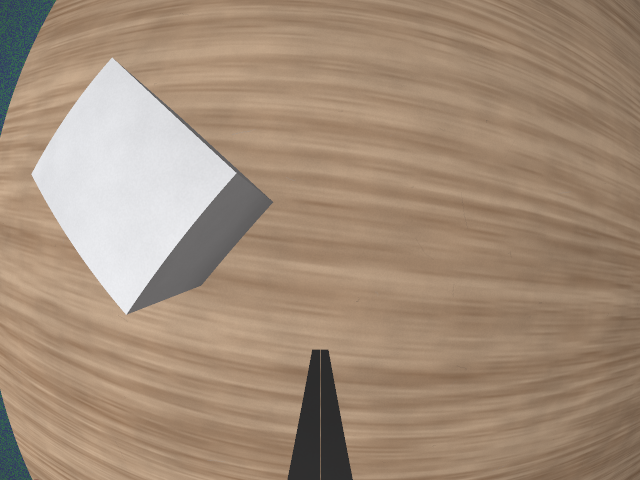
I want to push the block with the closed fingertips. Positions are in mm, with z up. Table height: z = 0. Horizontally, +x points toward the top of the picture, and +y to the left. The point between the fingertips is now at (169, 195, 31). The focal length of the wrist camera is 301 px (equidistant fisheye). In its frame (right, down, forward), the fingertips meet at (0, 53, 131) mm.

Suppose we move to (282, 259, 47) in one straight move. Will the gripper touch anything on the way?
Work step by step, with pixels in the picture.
Path of the gripper's tip: (320, 356) to (175, 105)
Height above the table: 31 mm to 47 mm
After 67 mm, a finger hits the block at (231, 217).
Answer: Yes

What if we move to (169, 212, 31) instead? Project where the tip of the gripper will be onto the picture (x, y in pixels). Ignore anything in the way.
(283, 355)

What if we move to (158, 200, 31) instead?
(310, 378)
